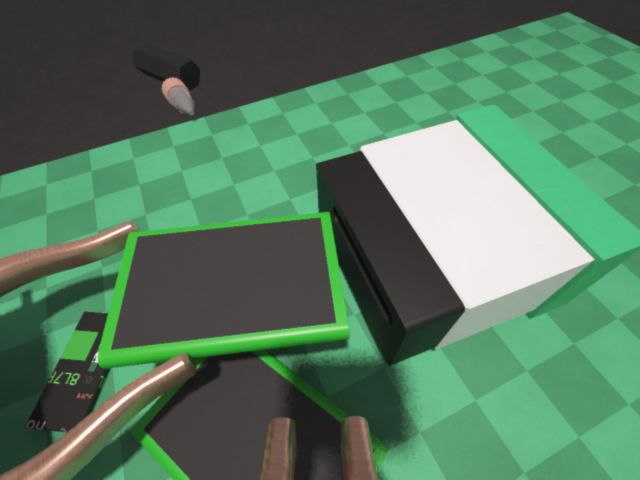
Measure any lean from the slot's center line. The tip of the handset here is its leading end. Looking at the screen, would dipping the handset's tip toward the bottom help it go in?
No

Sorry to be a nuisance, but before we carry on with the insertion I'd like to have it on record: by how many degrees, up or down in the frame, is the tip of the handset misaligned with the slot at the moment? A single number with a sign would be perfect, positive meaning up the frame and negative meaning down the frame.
-12°

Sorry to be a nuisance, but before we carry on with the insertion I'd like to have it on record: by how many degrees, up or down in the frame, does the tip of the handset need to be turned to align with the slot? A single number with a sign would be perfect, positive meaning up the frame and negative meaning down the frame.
+12°

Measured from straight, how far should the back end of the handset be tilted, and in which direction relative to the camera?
6°, toward the camera
